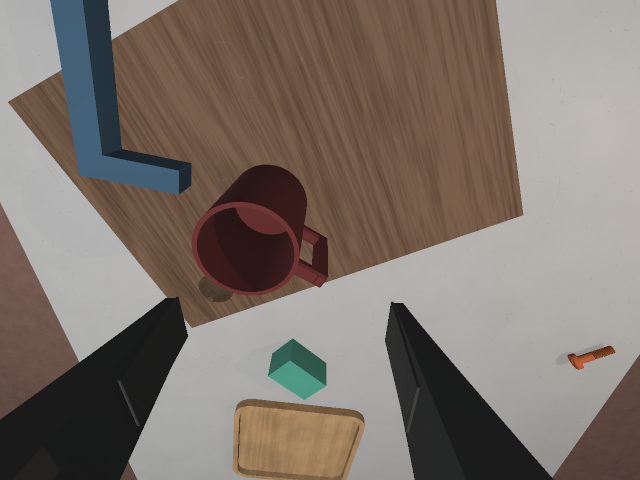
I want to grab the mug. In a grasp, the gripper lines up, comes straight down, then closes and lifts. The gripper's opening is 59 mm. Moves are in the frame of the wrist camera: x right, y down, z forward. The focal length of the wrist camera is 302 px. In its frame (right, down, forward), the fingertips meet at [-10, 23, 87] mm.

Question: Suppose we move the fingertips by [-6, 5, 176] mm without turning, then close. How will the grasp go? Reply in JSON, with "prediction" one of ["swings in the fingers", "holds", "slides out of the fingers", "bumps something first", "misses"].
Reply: {"prediction": "bumps something first"}
